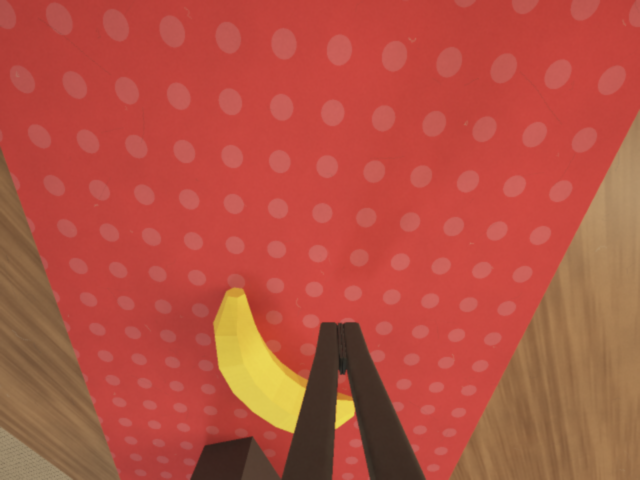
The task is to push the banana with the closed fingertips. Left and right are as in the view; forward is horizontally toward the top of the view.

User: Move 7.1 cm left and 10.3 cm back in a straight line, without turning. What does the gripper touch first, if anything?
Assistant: The banana
